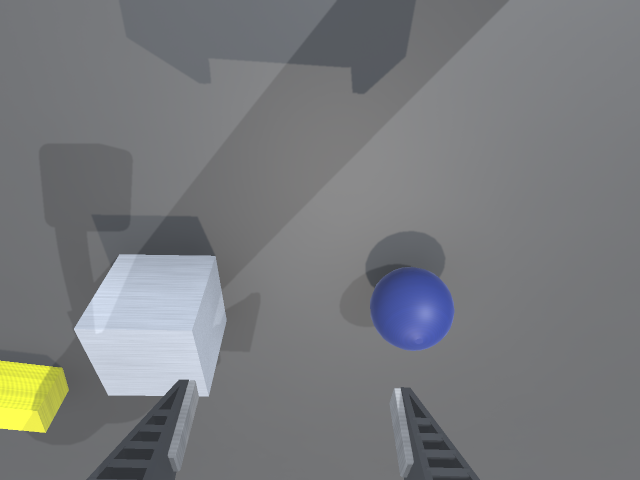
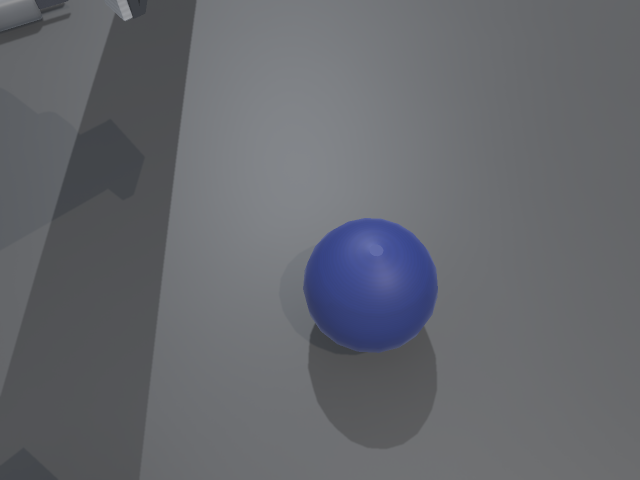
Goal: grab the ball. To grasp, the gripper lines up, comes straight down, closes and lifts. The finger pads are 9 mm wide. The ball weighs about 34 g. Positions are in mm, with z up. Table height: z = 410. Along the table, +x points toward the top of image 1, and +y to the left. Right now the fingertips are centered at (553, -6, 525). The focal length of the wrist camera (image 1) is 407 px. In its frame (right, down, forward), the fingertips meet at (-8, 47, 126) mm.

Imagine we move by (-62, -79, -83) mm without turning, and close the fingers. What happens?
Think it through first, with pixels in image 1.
Open fingertips: (393, 318) and (498, 322)
Their height above the table: 32 mm
Way in: a finger hits the ball at (395, 334).
Answer: A finger hits the ball on the way in.
